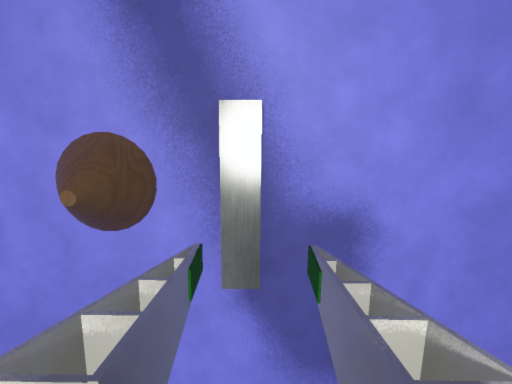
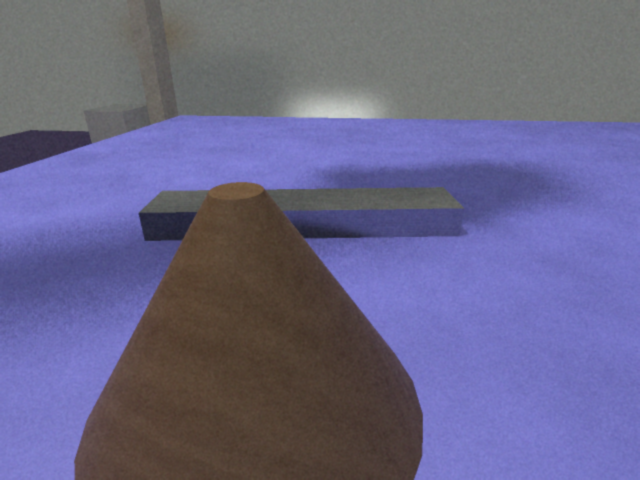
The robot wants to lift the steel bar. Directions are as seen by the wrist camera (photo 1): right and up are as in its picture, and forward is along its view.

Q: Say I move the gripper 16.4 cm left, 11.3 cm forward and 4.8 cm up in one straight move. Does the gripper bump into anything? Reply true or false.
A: true

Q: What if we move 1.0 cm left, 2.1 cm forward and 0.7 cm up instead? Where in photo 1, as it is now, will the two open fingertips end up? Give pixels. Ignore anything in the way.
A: (189, 234) and (280, 235)

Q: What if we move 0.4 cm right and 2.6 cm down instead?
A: (212, 320) and (317, 321)

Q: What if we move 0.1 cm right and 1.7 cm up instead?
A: (205, 214) and (310, 216)
